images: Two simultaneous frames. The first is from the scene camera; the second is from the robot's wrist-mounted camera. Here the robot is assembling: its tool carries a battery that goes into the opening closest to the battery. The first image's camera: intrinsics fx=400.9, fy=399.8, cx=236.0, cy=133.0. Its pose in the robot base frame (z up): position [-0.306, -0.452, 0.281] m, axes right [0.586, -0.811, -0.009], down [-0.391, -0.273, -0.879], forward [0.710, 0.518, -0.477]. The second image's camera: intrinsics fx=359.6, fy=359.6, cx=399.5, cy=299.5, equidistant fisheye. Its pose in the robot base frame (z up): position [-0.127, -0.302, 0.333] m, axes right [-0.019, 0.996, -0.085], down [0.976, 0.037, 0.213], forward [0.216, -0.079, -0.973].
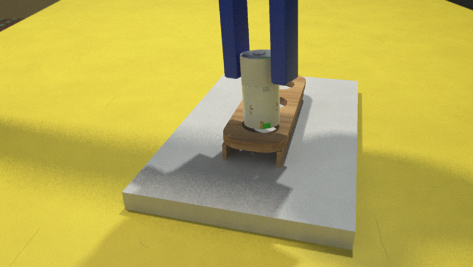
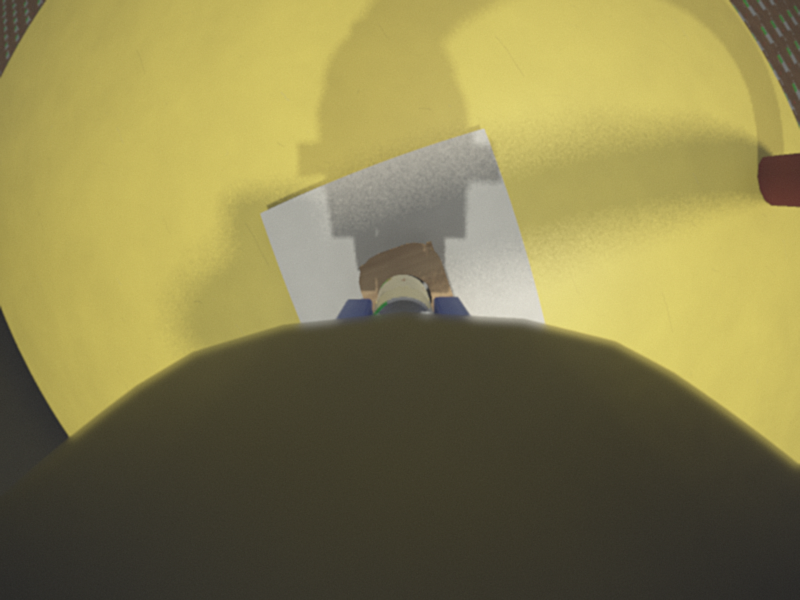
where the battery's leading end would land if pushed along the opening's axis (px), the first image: (261, 125)
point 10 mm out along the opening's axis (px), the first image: (260, 111)
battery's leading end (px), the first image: (262, 122)
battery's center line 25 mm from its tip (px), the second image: (403, 312)
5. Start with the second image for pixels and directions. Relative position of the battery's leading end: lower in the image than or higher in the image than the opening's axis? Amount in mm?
higher, 0.7 mm
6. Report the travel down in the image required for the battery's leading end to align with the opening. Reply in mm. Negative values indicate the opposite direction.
0.7
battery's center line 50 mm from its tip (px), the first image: (259, 53)
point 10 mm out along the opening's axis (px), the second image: (405, 303)
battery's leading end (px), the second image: (402, 299)
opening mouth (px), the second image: (406, 299)
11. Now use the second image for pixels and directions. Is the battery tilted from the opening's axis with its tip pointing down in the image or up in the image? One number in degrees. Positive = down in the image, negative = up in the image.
-1
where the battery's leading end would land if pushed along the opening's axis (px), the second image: (403, 298)
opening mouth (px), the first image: (260, 124)
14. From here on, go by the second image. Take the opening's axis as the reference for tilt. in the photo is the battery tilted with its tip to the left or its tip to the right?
left
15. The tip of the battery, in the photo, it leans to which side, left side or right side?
left
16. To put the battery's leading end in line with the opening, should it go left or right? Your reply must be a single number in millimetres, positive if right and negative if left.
1.9
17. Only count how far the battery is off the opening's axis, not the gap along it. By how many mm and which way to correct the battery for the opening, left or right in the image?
1.9 mm right
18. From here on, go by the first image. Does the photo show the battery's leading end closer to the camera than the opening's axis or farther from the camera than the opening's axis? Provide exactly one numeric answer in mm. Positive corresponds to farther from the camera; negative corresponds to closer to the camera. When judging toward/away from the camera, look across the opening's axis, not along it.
-1.6
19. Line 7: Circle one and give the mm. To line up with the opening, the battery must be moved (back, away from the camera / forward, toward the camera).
Back, away from the camera, 1.6 mm
